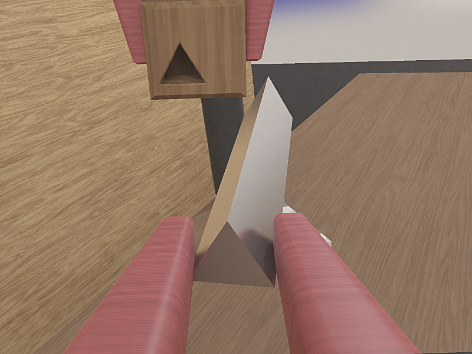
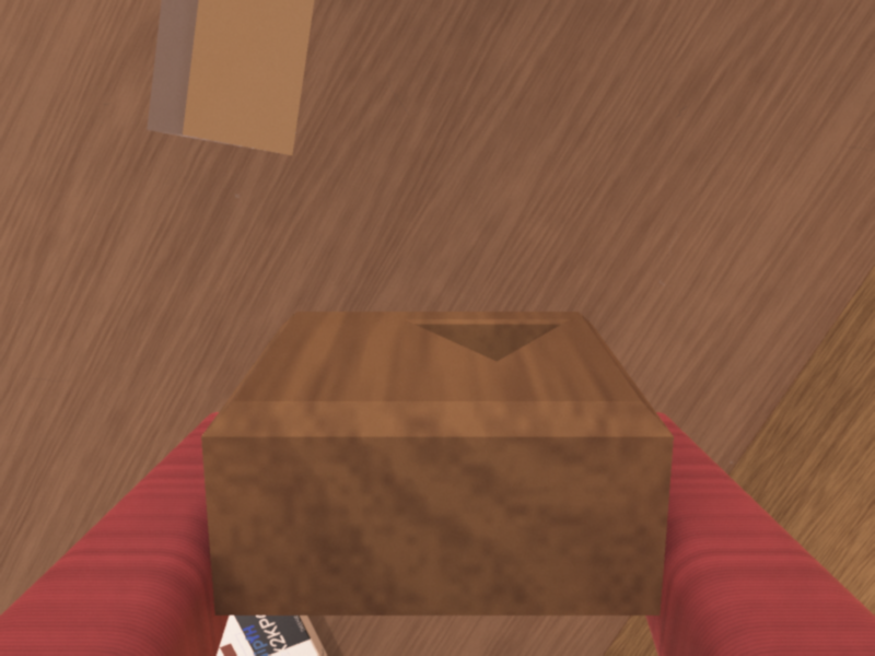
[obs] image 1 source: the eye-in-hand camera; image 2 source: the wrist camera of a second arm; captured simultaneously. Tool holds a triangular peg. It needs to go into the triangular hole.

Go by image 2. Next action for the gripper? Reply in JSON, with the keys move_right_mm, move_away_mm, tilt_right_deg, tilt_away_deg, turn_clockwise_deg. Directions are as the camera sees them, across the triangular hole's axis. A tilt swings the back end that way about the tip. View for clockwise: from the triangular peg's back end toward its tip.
{"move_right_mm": 33.4, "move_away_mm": -13.0, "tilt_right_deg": -10, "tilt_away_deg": -4, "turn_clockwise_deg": 0}
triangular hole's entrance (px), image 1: (181, 70)
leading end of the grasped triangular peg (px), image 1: (268, 103)
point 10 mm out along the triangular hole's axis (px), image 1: (179, 75)
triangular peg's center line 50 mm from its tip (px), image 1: (253, 165)
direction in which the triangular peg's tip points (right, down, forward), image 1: [0.15, -0.50, 0.86]
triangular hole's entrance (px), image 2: (489, 331)
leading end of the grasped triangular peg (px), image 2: (208, 140)
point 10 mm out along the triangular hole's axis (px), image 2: (491, 248)
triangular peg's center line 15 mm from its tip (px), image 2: (224, 15)
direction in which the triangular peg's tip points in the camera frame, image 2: [-0.17, 0.97, 0.16]
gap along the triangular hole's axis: 0.0220 m
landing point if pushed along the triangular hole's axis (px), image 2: (220, 313)
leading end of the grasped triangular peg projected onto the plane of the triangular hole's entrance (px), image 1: (263, 90)
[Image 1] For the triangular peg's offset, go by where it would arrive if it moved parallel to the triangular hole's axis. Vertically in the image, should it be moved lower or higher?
Higher
